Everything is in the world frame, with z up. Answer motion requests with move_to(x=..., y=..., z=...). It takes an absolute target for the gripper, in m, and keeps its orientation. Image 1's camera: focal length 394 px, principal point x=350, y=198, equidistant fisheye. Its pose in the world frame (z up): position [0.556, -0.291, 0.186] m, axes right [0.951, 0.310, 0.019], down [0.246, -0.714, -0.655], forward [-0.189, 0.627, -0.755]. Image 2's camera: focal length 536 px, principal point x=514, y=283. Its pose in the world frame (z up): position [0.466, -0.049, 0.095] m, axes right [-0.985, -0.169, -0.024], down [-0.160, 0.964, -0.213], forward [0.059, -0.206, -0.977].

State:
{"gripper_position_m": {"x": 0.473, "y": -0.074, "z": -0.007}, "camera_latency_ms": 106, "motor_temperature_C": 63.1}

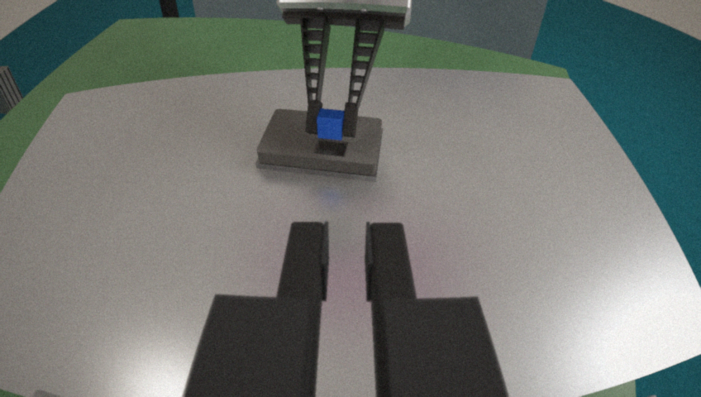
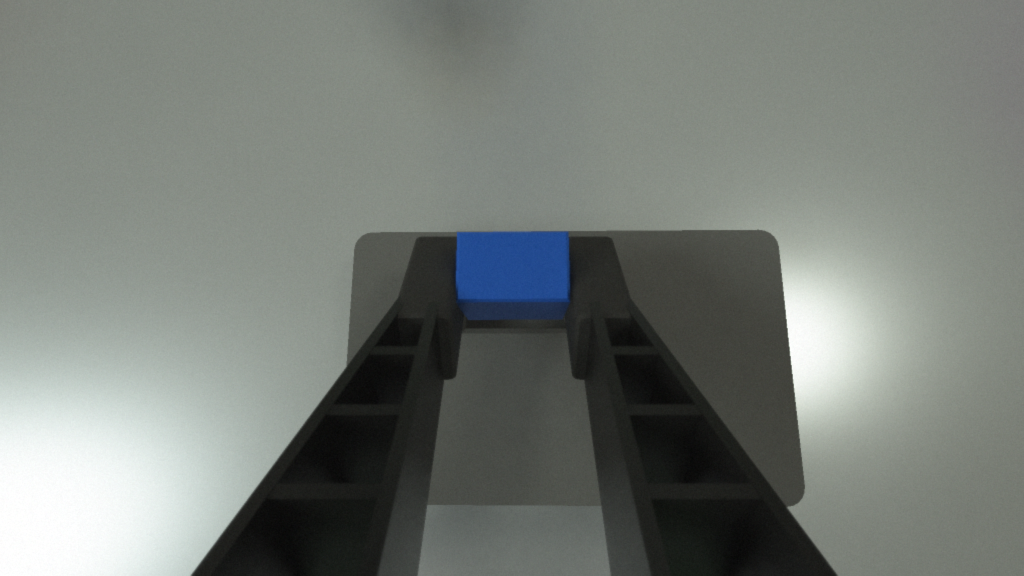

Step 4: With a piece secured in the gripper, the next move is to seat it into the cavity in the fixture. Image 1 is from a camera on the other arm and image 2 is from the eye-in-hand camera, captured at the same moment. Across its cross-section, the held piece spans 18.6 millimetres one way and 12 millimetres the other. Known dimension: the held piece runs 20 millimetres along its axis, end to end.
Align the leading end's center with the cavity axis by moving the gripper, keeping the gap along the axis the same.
move_to(x=0.473, y=-0.076, z=-0.007)
